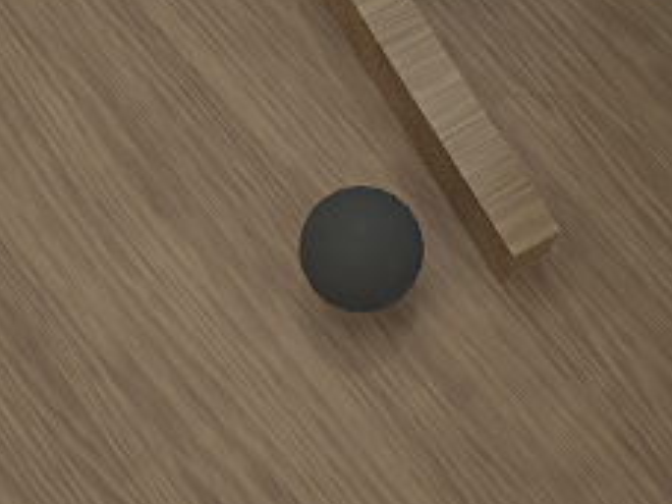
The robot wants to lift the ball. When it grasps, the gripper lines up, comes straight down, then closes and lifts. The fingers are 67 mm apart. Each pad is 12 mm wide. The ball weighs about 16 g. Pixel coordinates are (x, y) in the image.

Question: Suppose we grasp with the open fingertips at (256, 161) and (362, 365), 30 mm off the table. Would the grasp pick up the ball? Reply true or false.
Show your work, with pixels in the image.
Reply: Way in: clear.
The fingers overlap it by 4 mm from their tips.
They meet a corner or a slope.
That's too steep for friction to hold.
Answer: false
